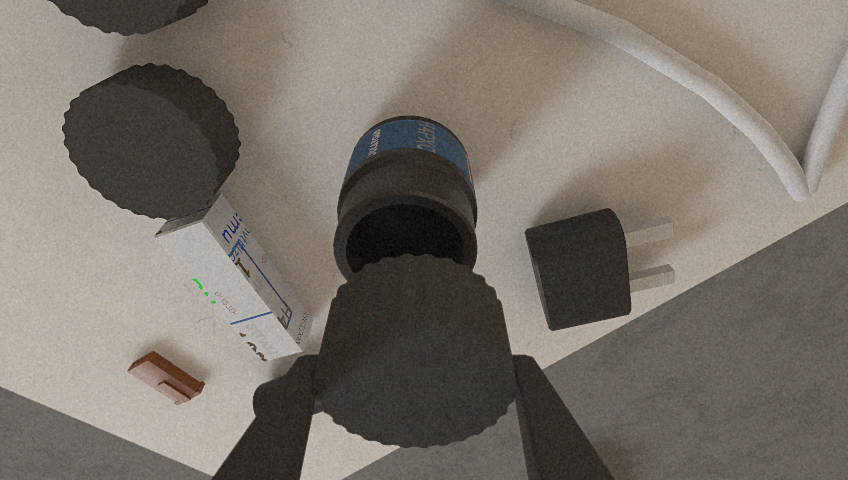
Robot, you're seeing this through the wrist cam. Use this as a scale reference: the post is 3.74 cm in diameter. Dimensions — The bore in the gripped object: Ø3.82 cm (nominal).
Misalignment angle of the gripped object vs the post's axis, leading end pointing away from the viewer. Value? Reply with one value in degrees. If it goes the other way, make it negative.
0

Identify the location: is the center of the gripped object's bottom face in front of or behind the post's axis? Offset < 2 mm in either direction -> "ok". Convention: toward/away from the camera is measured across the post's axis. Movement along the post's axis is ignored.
Behind
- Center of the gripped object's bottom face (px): (416, 322)
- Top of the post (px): (405, 255)
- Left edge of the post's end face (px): (335, 252)
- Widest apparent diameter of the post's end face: 139 px
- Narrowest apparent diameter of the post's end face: 110 px
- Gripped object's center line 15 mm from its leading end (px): (415, 373)
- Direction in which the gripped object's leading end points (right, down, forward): [0.00, -0.58, 0.81]
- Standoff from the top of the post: 15.5 mm
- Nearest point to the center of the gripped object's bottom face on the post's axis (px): (403, 295)
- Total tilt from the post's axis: 0°
